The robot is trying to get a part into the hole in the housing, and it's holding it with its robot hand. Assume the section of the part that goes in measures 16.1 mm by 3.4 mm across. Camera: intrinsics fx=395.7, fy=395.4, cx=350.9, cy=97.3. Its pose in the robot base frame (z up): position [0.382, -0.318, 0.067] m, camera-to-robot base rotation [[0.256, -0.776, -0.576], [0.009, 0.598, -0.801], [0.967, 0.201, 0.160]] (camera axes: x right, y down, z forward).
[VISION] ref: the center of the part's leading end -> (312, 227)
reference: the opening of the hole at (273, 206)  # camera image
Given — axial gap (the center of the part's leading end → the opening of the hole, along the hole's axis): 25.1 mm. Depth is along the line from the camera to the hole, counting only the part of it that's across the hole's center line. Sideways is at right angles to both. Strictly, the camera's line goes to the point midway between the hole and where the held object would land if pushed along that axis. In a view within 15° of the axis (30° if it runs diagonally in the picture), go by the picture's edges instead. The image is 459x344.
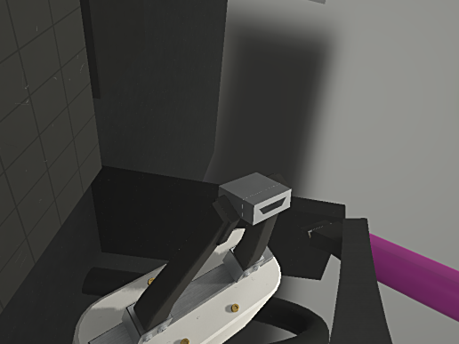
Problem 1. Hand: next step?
Swing the part's tail end 2.6 degrees down in the image and 2.1 degrees away from the camera, pivoting on its tip. Turn it 10.9 degrees counterclockwise, as seen from its tail end. Move the part 2.9 mm away from the camera. Then push it straight in.
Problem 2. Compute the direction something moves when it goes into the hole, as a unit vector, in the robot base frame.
[-0.34, -0.58, -0.74]
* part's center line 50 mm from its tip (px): (425, 279)
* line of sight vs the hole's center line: 52.6 degrees
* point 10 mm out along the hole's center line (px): (289, 214)
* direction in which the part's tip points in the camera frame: [-0.81, -0.17, 0.56]
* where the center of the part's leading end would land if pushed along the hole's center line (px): (269, 204)
